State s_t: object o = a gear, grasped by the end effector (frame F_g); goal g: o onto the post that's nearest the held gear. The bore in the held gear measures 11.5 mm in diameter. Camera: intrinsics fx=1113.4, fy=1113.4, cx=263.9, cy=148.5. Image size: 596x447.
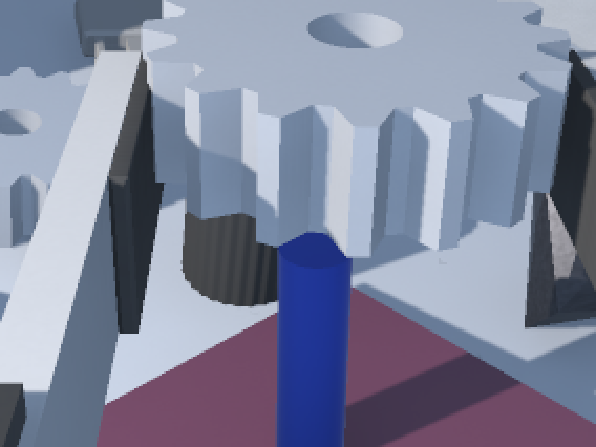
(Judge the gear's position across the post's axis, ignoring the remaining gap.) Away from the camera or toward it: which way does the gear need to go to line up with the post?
away

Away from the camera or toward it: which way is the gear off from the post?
toward

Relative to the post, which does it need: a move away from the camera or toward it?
away

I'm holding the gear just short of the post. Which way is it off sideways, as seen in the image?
Right.

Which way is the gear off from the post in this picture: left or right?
right
